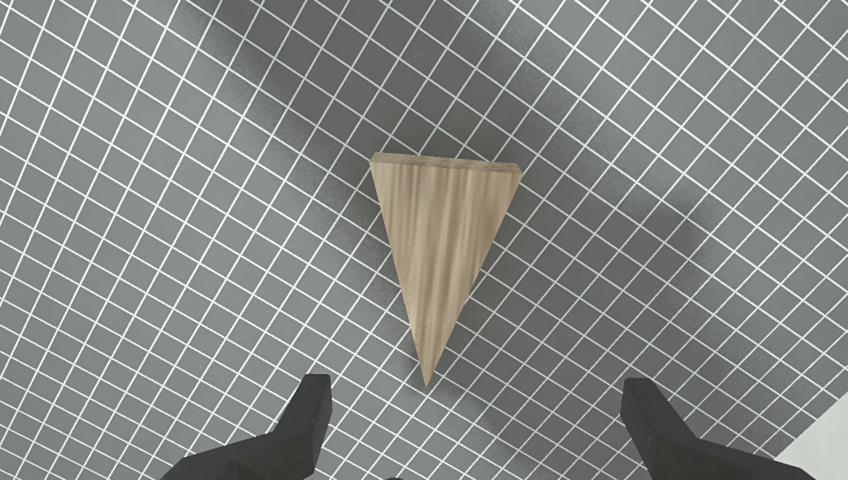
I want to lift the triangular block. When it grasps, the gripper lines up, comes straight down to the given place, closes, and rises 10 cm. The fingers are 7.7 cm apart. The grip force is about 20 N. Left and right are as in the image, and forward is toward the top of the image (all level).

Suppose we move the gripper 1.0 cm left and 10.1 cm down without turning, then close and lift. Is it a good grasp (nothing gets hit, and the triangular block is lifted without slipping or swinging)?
No.
